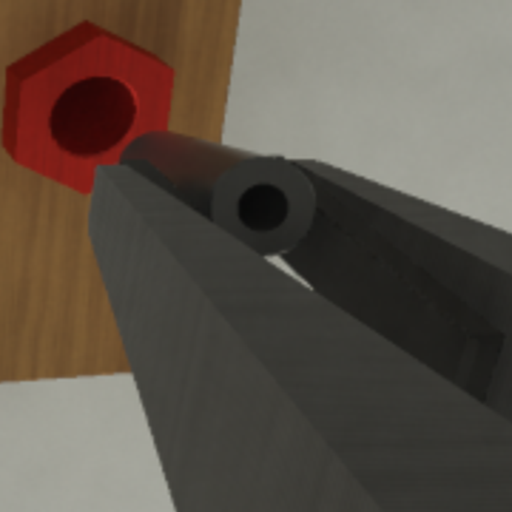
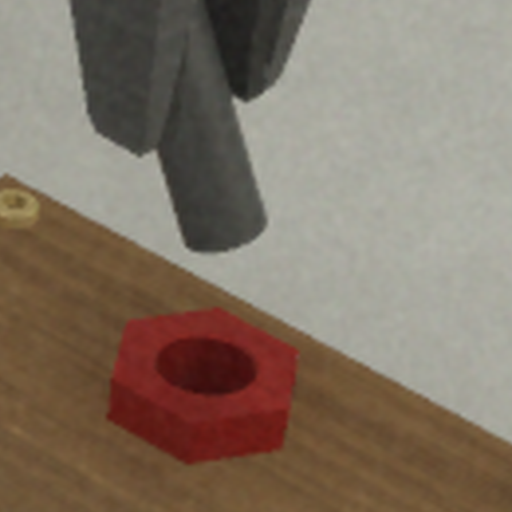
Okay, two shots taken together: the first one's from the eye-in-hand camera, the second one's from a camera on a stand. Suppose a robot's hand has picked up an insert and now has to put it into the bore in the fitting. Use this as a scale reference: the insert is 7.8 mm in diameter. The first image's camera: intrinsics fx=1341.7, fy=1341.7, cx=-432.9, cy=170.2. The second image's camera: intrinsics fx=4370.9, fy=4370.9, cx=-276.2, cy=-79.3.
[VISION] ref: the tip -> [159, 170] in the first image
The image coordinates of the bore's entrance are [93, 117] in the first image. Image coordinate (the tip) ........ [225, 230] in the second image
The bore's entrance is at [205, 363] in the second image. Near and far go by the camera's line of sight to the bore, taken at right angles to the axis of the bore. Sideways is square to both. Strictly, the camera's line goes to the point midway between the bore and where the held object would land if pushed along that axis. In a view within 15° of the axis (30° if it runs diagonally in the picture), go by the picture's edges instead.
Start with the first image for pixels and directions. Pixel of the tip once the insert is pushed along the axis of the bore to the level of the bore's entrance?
[102, 114]
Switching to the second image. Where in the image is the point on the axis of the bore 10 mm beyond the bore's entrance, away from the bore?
[217, 272]
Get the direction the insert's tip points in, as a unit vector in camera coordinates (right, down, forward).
[0.29, 0.88, 0.37]
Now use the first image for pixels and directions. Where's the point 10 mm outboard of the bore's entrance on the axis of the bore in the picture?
[132, 156]
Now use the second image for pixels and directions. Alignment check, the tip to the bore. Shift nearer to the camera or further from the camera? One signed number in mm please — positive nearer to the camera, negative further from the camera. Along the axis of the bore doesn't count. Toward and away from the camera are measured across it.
0.9
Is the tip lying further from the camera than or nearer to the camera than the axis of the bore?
further
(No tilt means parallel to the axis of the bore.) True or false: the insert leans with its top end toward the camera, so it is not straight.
False
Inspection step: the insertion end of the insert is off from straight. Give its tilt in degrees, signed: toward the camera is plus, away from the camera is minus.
4°
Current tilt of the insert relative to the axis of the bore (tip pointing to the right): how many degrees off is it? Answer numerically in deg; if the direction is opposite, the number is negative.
21
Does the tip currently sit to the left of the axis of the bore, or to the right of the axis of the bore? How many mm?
right, 0.3 mm
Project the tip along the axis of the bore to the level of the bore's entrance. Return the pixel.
[209, 358]
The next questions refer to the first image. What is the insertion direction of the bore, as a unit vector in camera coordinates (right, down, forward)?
[-0.02, -0.42, 0.91]
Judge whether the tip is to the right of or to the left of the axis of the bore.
right
